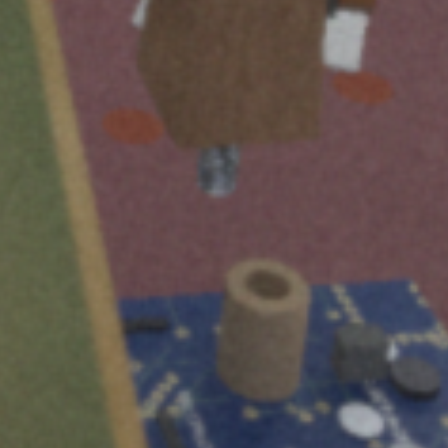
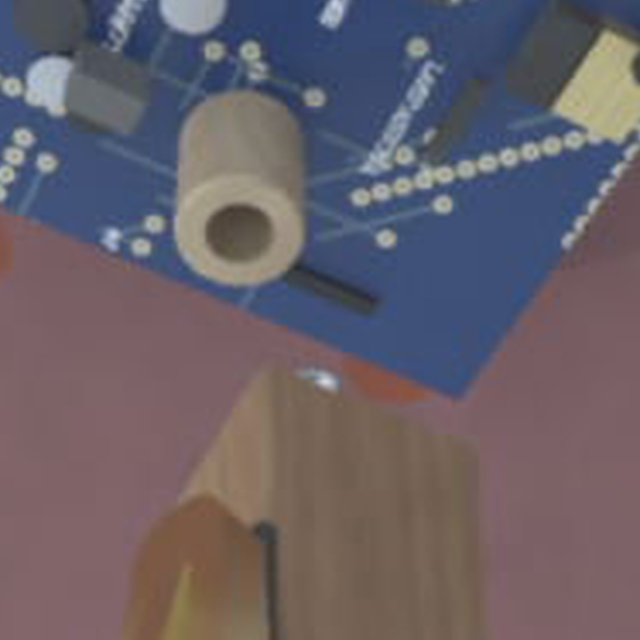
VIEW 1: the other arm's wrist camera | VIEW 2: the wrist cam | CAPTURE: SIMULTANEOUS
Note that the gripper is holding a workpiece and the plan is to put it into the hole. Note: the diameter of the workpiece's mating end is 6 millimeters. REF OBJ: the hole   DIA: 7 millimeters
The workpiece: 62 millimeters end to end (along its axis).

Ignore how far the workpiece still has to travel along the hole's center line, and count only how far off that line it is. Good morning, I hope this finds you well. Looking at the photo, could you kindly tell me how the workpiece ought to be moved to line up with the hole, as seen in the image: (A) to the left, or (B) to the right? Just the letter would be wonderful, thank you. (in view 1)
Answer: B

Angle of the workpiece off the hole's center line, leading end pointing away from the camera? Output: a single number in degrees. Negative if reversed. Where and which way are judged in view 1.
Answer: 2.1

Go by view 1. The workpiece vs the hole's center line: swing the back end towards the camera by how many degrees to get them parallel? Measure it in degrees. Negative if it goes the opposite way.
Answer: -2.1

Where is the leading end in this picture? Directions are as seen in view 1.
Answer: [215, 184]

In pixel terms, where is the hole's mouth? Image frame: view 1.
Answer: [267, 285]

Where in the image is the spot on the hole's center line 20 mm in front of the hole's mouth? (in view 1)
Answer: [281, 176]

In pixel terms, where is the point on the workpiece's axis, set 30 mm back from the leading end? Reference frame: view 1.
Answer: [234, 15]

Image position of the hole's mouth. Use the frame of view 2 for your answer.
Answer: [239, 233]

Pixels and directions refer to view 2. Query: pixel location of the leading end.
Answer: [310, 393]

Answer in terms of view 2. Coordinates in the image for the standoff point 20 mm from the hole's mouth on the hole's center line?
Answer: [237, 355]

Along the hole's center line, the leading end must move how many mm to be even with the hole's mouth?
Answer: 17.3 mm

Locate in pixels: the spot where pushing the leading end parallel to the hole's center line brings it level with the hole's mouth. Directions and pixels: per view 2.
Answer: [308, 288]

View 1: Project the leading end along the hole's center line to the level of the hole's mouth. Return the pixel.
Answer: [205, 277]

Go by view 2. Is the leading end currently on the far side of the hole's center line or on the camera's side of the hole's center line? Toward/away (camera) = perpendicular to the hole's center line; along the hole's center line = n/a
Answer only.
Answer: far side

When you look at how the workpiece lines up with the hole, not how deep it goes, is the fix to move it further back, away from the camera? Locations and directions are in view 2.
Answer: No
